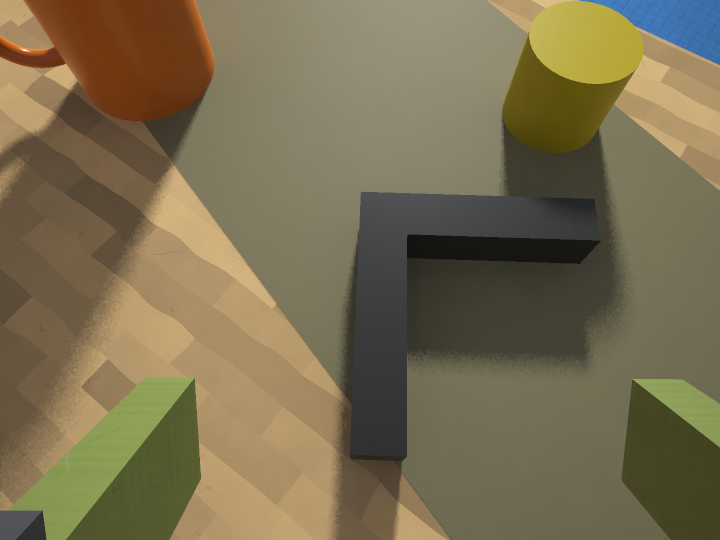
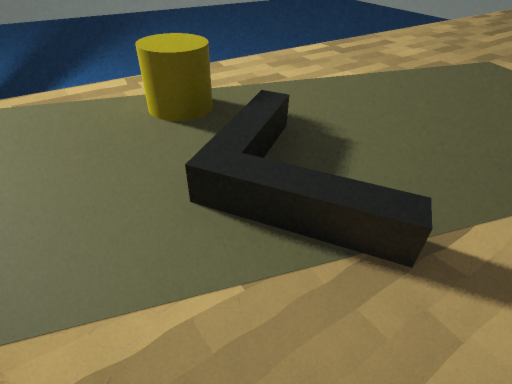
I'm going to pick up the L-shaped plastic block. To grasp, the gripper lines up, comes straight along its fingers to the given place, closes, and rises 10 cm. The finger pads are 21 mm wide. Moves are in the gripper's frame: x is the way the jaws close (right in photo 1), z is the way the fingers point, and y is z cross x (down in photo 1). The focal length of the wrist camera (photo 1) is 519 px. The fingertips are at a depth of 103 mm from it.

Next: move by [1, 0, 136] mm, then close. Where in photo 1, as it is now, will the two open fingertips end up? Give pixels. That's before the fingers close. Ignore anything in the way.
[294, 280] and [478, 280]

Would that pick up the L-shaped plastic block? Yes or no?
Yes
